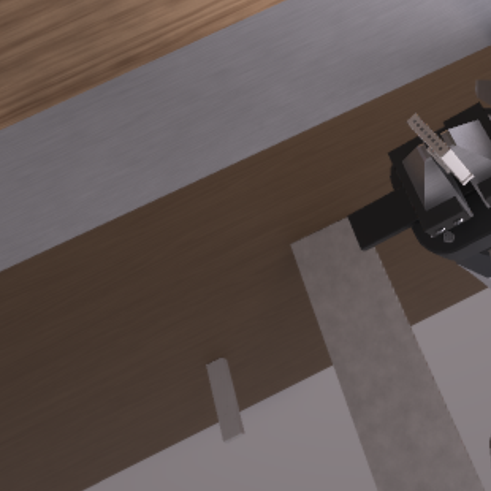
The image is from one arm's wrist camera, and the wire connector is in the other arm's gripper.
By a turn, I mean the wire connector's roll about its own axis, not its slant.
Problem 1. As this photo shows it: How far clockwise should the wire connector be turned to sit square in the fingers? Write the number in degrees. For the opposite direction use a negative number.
+14.9
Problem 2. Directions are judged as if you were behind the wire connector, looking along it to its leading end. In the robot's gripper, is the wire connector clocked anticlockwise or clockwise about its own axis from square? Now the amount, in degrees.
Clockwise, 14.9°
